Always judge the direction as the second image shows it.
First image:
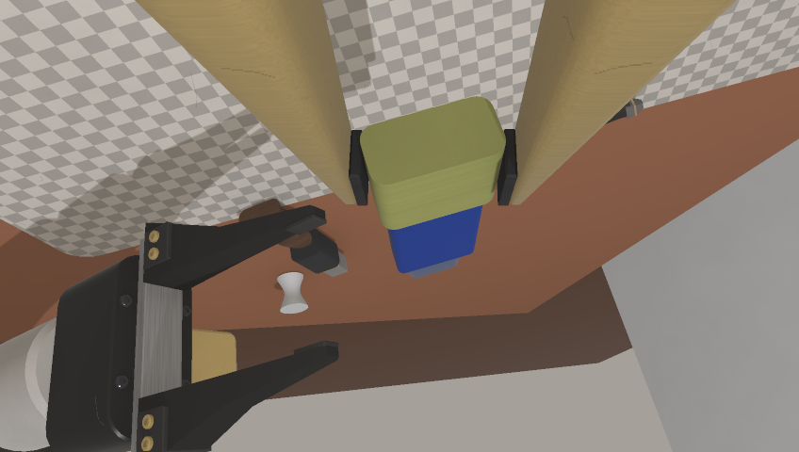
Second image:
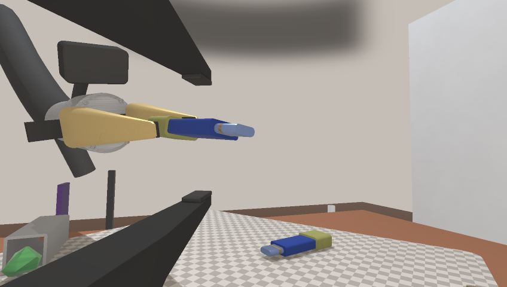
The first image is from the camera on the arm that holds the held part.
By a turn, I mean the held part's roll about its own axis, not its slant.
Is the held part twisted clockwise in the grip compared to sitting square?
Yes
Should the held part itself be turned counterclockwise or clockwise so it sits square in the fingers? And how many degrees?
Counterclockwise, 17°
